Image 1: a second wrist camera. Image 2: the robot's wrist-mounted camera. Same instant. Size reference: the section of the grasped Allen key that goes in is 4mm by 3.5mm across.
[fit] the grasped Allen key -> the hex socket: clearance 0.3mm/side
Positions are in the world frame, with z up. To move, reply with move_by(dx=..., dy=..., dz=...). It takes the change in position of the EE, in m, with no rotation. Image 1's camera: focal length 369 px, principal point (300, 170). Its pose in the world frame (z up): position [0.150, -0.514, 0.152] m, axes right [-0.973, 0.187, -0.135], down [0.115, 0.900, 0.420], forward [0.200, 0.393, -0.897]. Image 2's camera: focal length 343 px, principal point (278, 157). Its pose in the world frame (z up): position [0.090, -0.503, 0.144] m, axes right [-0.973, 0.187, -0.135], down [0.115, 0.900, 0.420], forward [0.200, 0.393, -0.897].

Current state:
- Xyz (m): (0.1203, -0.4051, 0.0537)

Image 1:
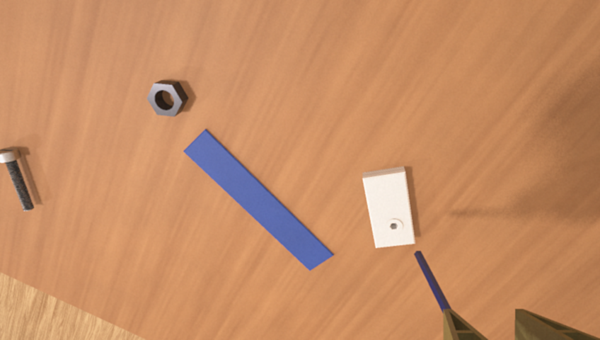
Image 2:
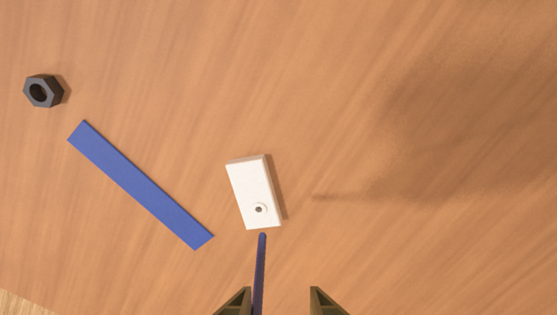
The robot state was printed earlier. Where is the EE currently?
(0.1203, -0.4051, 0.0537)
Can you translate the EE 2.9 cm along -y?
move_by(dx=0.0000, dy=-0.0290, dz=0.0000)
